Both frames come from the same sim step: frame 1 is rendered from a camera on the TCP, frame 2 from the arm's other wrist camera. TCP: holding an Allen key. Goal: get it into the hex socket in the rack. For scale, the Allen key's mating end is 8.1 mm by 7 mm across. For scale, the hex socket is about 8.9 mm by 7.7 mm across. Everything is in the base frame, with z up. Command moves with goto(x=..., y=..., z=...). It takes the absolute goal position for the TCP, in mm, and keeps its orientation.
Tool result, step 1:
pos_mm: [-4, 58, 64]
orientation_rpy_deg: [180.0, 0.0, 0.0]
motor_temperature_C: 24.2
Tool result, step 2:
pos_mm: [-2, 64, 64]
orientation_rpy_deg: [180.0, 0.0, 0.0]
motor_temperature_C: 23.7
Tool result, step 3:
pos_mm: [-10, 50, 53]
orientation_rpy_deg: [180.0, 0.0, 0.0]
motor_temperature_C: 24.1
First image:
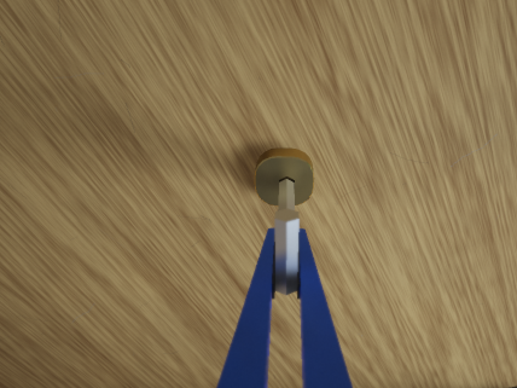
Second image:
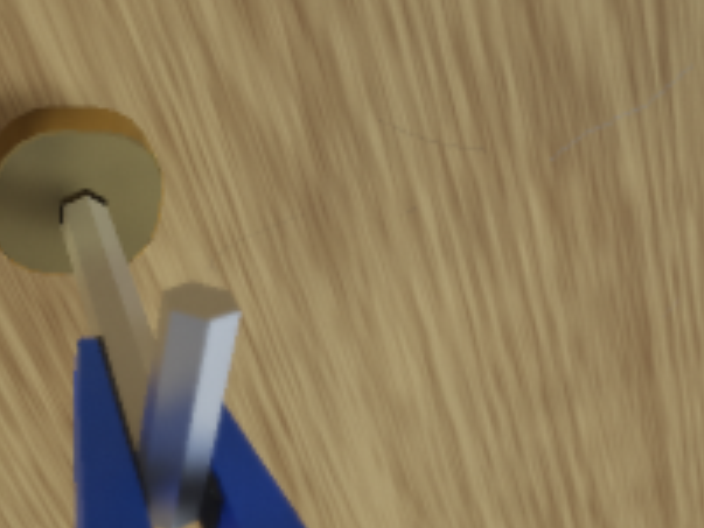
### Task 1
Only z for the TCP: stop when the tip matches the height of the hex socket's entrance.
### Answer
goto(x=-10, y=50, z=52)

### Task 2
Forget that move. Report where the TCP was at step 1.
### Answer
[-4, 58, 64]

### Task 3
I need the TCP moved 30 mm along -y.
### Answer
goto(x=-10, y=20, z=53)
